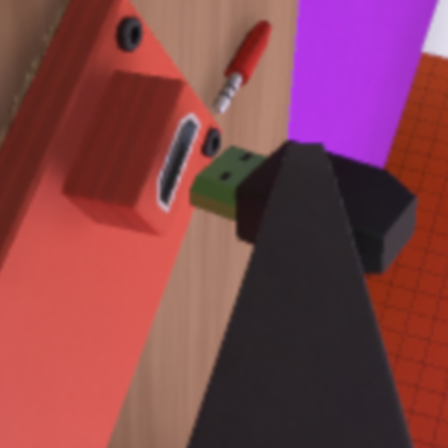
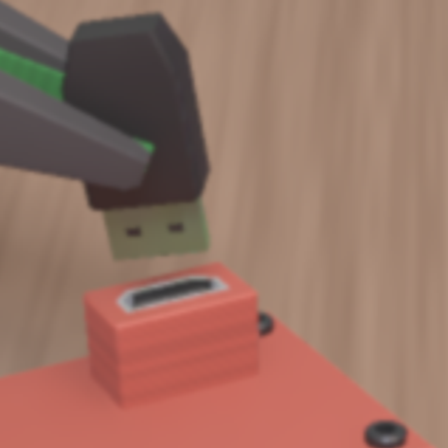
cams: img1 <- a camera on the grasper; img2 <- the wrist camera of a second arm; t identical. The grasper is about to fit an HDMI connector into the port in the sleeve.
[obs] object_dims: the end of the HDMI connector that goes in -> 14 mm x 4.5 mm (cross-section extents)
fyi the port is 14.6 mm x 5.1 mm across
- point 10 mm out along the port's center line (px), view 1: [232, 169]
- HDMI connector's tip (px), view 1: [213, 170]
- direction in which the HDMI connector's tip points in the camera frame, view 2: [0.17, 0.77, 0.62]
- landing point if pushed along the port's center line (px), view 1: [175, 163]
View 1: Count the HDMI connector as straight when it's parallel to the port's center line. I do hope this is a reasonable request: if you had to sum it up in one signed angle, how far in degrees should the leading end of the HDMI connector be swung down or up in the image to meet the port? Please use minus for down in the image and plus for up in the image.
-8°
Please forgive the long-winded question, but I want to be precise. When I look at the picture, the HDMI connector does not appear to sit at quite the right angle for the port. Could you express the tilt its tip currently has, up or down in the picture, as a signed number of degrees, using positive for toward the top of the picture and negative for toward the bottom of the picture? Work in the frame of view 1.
+8°
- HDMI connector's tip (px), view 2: [163, 249]
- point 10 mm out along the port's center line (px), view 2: [165, 227]
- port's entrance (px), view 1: [176, 159]
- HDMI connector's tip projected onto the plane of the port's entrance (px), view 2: [166, 293]
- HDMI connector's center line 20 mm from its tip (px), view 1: [324, 208]
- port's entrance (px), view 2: [169, 292]
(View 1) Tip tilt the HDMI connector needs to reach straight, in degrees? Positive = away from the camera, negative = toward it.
-3°
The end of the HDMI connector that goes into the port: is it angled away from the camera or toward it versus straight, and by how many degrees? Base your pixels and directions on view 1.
Away from the camera, 3°
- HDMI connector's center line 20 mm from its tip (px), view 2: [134, 117]
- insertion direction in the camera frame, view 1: [-0.93, -0.12, 0.35]
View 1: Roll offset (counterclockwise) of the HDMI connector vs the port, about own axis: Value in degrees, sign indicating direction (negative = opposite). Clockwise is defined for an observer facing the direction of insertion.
-34
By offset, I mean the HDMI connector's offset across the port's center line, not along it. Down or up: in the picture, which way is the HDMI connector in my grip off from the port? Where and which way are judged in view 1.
down
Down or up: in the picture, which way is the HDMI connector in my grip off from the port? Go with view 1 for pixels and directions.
down
